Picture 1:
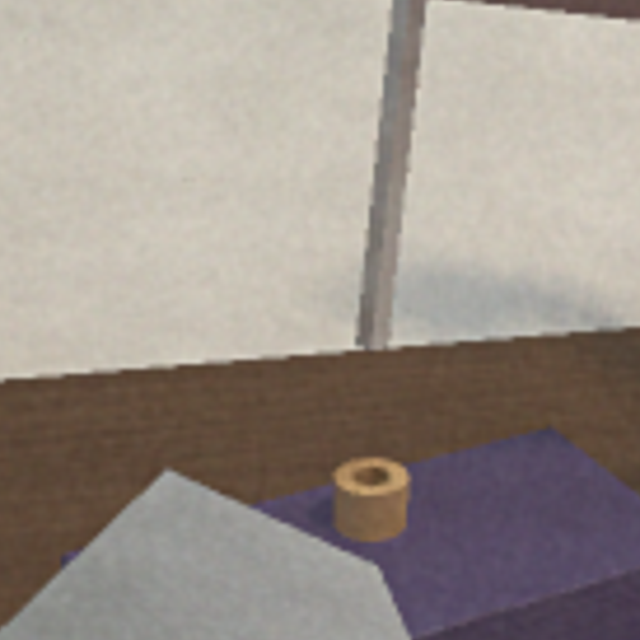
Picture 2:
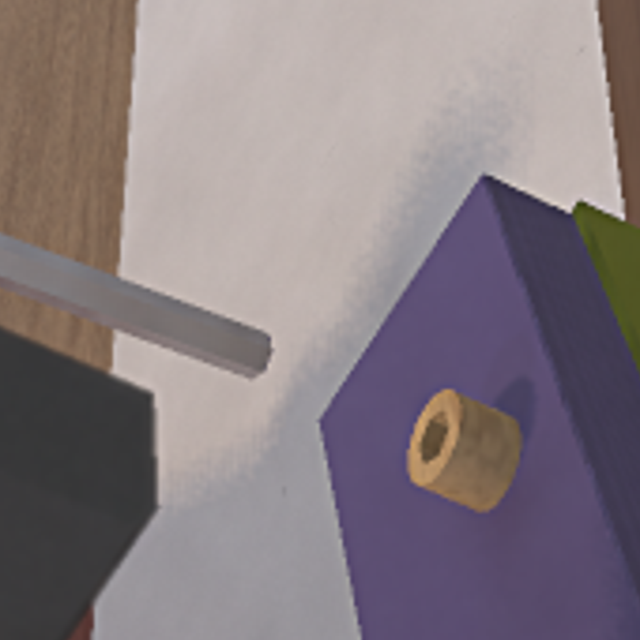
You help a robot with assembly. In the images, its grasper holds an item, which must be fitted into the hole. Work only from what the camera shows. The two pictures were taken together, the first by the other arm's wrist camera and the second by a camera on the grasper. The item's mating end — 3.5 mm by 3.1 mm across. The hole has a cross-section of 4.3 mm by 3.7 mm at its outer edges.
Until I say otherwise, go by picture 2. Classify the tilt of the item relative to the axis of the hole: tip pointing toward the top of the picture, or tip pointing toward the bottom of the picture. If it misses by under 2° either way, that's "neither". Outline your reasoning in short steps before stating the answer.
Tip at (262, 357)
20 mm back along its center line: (16, 266)
If it were straight, that would be at (20, 250)
The difference has a component of 15.8 px toward the bottom of the picture
At about 14.41 px/mm, that's 15.8 / 14.41 = 1.1 mm
Its rear end leans asin(1.1 / 20) = 3° that way, so its tip points toward the top of the picture
Answer: Up

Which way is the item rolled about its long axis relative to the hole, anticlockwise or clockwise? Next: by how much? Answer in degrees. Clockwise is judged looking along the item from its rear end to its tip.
Hard to tell from this view: probably between 9° clockwise and 27° anticlockwise. A closer look or another angle would help.

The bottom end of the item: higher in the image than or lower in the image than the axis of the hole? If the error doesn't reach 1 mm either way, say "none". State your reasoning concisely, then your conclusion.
Tip at (262, 357), hole at (434, 437)
Gap along the axis ≈ 14.6 mm
Pushed straight in, it lands at (433, 432)
Its miss has a component of 3.9 px toward the top of the picture
Scale that way ≈ 13.85 px/mm
Offset = 3.9 / 13.85 = 0.3 mm
Answer: none

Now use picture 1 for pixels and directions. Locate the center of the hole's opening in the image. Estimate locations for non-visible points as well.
(371, 476)

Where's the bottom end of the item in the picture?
(371, 344)

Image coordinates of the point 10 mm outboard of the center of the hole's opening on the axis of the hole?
(375, 386)

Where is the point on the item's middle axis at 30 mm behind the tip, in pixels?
(404, 51)

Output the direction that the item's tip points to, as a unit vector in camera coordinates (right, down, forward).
[-0.14, 0.91, 0.38]

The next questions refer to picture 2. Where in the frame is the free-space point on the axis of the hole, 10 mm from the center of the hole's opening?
(317, 385)

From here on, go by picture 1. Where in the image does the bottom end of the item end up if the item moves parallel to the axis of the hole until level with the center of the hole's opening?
(366, 477)
